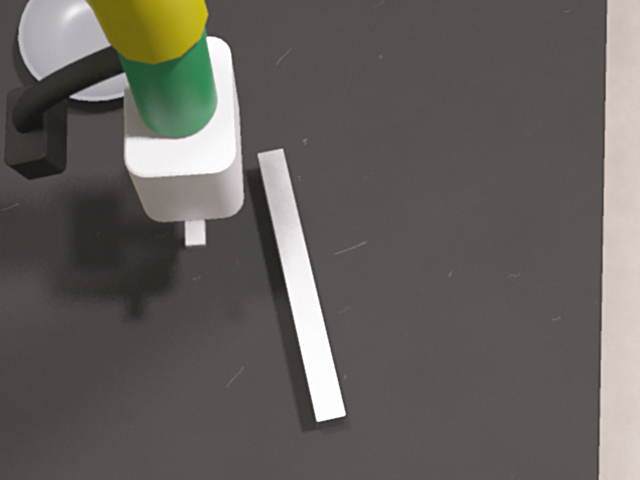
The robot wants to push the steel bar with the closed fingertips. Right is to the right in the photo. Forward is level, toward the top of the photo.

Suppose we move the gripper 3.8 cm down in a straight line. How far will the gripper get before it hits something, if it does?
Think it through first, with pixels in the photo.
Path of the gripper's tip: (207, 214) to (213, 236)
Height above the table: 5.5 cm to 1.7 cm
Nothing is in the way.
Answer: All the way
